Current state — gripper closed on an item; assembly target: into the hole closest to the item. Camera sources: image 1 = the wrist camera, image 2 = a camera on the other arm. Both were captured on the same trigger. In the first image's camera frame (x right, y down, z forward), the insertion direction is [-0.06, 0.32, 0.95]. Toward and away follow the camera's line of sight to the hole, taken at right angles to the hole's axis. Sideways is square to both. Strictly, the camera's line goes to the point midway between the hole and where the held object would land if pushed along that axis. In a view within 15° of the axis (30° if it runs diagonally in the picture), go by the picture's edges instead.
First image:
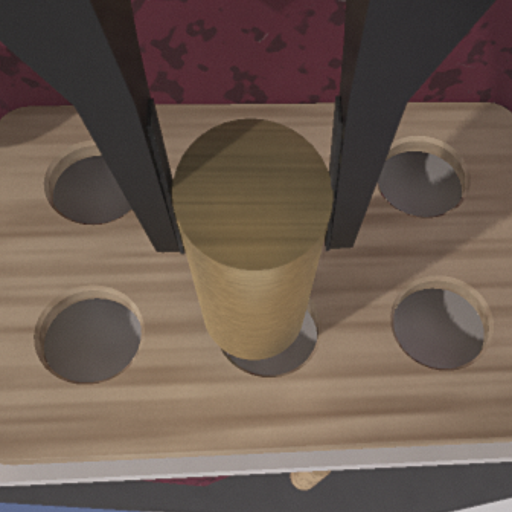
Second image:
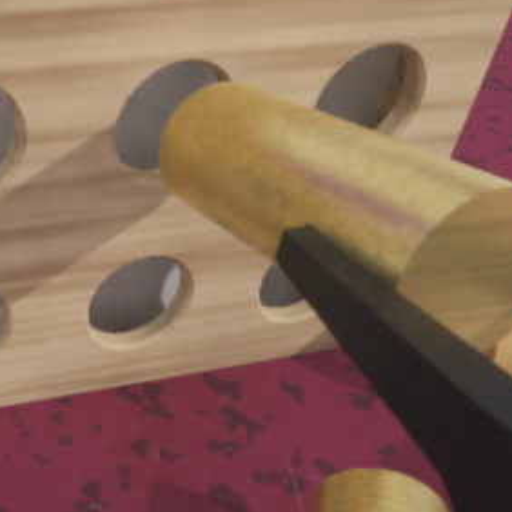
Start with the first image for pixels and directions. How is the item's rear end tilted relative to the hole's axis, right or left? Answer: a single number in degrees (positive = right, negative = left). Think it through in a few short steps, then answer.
Tip at [254, 310]
50 mm back along its center line: [253, 211]
If it were straight, that would be at [248, 155]
The difference has a component of 4.1 px right
At about 6.9 px/mm, that's 4.1 / 6.9 = 0.6 mm
Its rear end leans asin(0.6 / 50) = 1° that way, so its tip points left
Answer: 1

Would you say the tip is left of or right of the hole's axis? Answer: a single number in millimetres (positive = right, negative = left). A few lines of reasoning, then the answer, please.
Tip at [254, 310], hole at [269, 327]
Gap along the axis ≈ 8.8 mm
Pushed straight in, it lands at [254, 327]
Its miss has a component of 14.7 px left
Scale that way ≈ 4.42 px/mm
Offset = 14.7 / 4.42 = 3.3 mm
Answer: -3.3

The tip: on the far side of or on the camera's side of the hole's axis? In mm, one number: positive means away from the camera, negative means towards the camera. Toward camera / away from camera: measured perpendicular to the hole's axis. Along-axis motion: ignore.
0.0

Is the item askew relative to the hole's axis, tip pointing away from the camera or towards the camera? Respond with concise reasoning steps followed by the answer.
If it were straight, the item would be seen about 27° from end-on
It's seen about 16° from end-on
Its rear end leans 27 - 16 = 11° towards the camera, so its tip points away from the camera
Answer: Away

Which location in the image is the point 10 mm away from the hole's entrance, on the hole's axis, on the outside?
[269, 307]

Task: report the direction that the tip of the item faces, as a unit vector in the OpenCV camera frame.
[-0.07, 0.14, 0.99]

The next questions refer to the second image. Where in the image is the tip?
[216, 146]

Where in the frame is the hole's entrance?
[175, 125]

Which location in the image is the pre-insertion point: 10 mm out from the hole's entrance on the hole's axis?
[202, 150]

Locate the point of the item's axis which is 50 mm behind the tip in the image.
[438, 259]

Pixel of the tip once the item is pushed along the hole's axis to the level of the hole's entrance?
[192, 124]
